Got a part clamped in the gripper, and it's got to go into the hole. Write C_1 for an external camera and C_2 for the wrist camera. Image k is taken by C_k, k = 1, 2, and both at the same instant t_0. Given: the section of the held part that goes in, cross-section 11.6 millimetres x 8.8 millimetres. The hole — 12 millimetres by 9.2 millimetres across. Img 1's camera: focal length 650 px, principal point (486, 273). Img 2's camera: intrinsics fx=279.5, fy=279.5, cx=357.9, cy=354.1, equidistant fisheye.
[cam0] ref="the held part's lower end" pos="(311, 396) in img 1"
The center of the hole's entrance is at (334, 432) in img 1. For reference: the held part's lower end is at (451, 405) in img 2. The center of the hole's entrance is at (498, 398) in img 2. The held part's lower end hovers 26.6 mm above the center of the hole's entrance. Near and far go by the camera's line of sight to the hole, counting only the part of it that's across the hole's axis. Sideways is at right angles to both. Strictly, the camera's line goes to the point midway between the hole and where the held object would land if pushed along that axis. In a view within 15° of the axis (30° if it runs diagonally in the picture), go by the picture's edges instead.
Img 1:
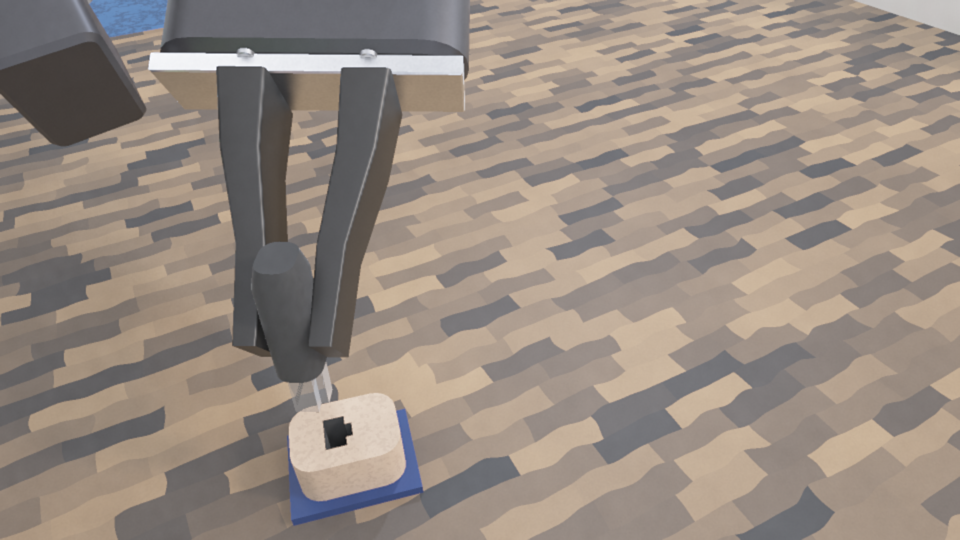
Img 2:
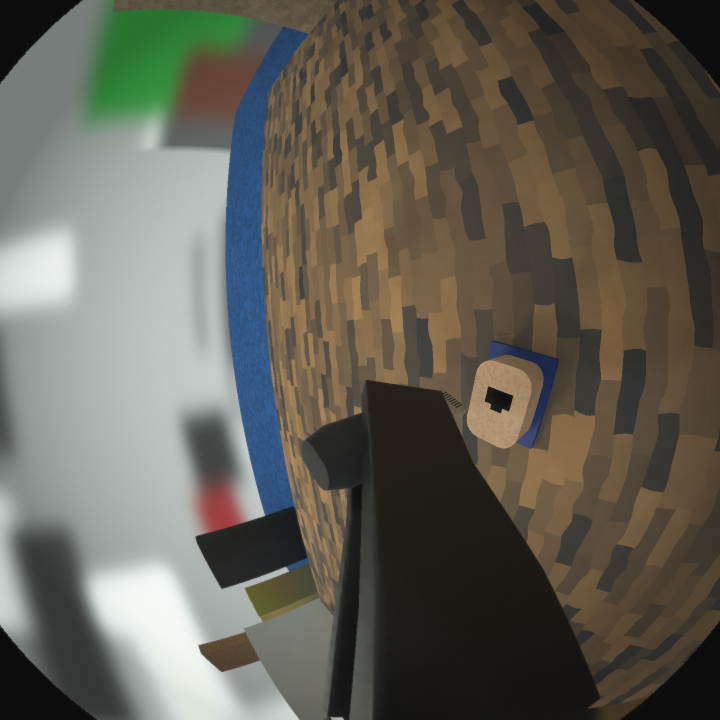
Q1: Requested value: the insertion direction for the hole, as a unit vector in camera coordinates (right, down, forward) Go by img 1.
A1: [0.02, 0.76, 0.65]
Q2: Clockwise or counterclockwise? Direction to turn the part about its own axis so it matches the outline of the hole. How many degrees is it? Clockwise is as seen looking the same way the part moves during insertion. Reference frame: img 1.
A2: counterclockwise, 15.7°
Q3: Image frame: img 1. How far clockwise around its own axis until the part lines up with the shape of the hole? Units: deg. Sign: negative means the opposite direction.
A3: -15.7
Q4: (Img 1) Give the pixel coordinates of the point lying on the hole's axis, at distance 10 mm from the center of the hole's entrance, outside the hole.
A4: (329, 413)
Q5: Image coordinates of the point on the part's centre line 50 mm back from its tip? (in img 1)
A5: (277, 263)
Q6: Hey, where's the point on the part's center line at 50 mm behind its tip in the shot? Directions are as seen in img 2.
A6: (320, 463)
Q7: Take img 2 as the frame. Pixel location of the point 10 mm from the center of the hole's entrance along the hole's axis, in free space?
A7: (487, 405)
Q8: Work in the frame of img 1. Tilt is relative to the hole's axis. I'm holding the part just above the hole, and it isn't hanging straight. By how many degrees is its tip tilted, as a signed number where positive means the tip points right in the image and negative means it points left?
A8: -1.7°
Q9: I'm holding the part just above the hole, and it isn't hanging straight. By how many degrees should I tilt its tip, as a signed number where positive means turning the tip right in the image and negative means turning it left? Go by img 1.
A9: 1.7°
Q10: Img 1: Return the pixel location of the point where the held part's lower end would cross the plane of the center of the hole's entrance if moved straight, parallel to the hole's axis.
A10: (328, 450)
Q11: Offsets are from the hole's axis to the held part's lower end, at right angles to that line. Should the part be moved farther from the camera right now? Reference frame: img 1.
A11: Yes
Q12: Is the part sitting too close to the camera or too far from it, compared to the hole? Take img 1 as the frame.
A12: Too close
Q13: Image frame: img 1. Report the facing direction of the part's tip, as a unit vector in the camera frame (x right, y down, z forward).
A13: [-0.01, 0.77, 0.64]
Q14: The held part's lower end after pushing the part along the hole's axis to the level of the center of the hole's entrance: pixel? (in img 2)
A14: (487, 388)
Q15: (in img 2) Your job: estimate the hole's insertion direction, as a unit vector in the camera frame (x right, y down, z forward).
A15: [0.80, -0.13, 0.59]
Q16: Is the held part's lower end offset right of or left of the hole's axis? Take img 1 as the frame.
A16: left
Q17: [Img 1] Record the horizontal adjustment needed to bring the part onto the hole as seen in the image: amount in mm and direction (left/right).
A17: 3 mm right
